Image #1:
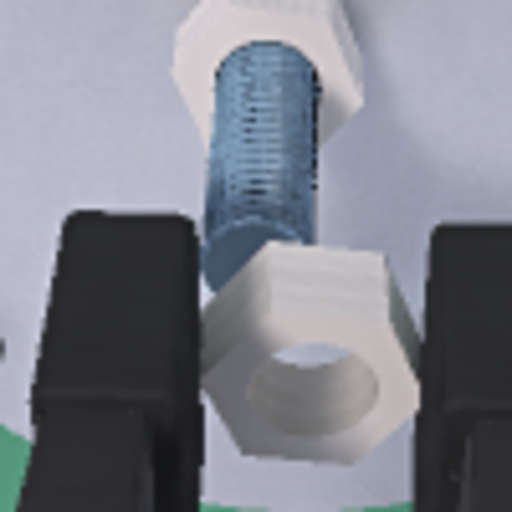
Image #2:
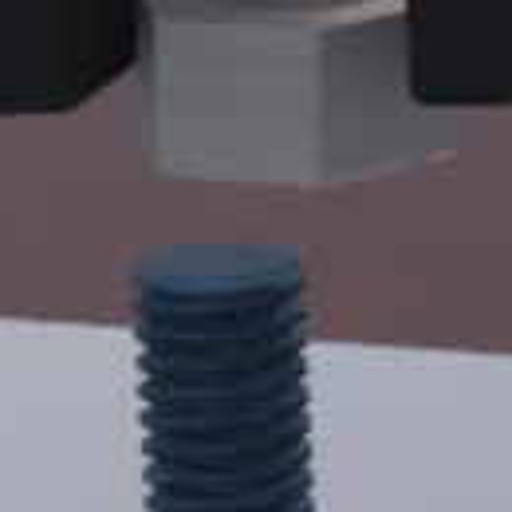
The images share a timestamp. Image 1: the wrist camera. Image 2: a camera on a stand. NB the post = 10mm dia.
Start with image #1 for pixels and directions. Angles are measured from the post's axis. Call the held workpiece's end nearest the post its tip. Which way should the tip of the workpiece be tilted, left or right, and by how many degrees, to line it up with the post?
Right, 3 degrees
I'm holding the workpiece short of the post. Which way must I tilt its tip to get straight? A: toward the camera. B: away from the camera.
B
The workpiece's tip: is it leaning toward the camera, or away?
toward
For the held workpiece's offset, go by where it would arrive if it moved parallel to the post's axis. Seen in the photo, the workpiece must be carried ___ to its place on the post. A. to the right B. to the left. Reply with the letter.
B
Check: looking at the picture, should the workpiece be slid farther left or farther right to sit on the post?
Farther left
